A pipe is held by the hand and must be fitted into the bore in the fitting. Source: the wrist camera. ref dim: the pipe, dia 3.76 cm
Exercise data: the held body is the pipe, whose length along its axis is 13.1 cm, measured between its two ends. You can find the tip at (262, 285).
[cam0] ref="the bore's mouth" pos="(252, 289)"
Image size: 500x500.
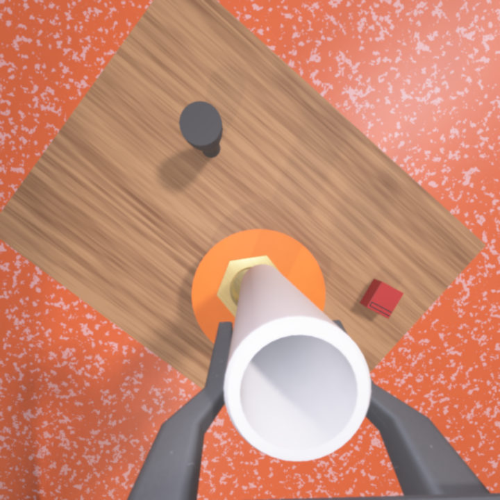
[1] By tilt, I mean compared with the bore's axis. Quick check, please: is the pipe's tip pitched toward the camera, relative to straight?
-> No

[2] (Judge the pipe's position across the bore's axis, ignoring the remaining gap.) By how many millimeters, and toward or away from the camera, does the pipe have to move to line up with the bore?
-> 3.7 mm away from the camera.

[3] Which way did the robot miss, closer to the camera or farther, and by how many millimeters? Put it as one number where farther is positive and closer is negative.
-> -3.7 mm

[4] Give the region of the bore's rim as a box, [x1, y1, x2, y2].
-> [231, 268, 273, 310]

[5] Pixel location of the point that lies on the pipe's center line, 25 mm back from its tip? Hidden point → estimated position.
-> (264, 291)

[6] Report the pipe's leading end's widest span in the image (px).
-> 42

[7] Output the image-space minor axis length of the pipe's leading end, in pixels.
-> 41

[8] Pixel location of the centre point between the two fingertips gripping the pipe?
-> (279, 327)

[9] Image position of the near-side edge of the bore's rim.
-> (248, 269)

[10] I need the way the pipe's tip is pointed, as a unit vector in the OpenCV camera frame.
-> [-0.01, -0.03, 1.00]

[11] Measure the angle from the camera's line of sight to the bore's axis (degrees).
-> 16

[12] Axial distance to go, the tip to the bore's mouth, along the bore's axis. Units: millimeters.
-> Hard to tell from this far: roughly 0 to 9 mm. A closer look would help.

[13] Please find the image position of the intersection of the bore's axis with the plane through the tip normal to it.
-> (253, 290)

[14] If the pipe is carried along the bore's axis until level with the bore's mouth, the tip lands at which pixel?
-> (261, 283)

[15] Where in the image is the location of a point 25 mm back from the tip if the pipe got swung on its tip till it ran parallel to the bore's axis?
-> (264, 293)
